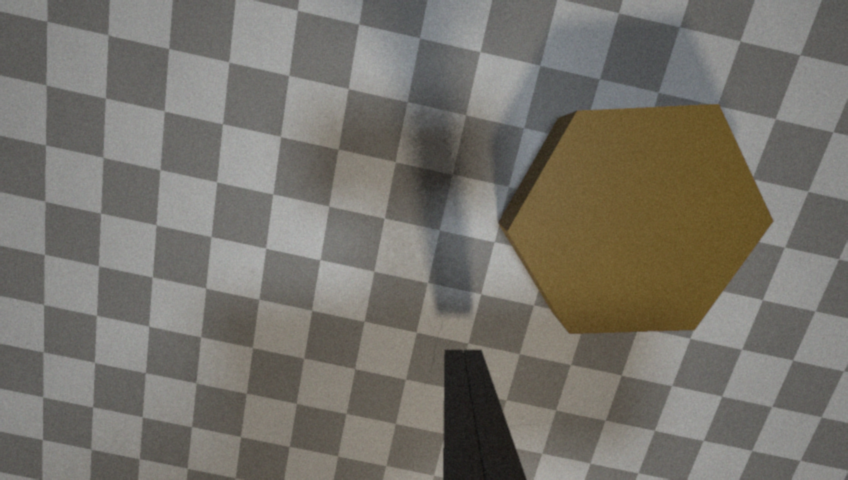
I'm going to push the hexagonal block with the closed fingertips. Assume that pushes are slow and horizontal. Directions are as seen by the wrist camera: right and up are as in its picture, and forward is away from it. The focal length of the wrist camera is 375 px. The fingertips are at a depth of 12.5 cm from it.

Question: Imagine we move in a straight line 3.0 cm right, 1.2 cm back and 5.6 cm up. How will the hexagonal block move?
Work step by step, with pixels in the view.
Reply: The push goes from (463, 364) to (567, 191).
In the view, it goes mostly up.
The center of mass is at (625, 222). Projected to the push's height, it's at (630, 223).
The push's line passes left of the center of mass.
Pushing up, left of the center of mass, turns it clockwise.
Answer: It slides, and turns clockwise by about 35° (seen from above).
